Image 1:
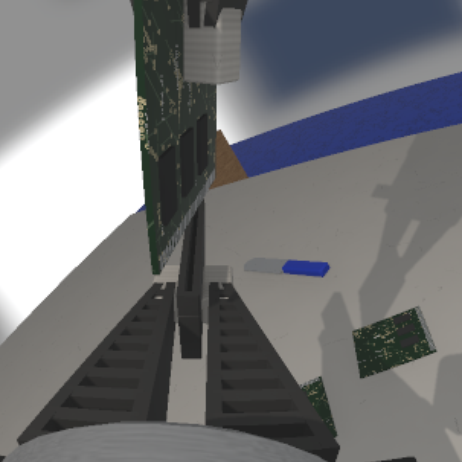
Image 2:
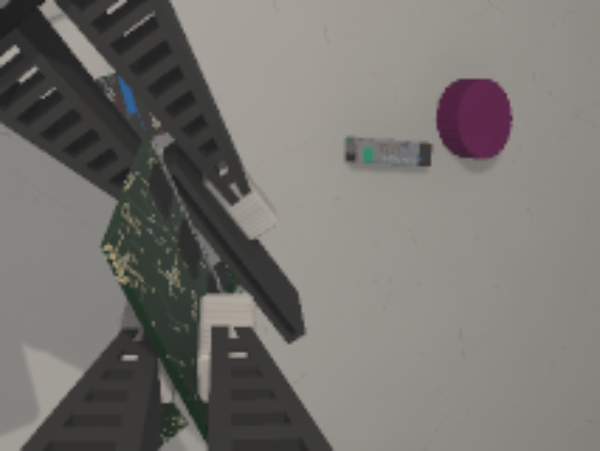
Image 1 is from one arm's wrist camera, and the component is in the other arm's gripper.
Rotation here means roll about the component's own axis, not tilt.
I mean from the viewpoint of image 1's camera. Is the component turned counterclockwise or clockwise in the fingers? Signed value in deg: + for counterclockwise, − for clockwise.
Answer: 22
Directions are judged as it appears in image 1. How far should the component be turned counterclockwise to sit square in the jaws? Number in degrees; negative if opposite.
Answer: -22
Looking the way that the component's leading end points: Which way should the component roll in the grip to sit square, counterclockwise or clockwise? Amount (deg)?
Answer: clockwise, 22°
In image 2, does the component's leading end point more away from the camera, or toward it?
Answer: away
